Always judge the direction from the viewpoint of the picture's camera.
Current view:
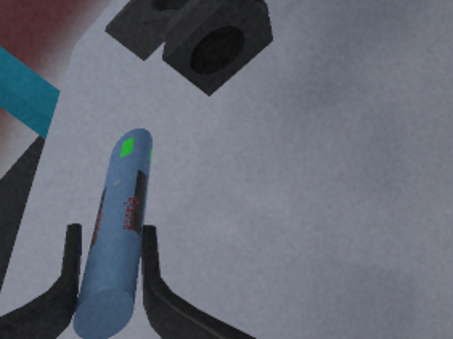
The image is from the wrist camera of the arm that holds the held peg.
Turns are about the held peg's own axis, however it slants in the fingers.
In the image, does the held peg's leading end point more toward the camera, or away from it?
away

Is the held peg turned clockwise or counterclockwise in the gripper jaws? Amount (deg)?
26° clockwise
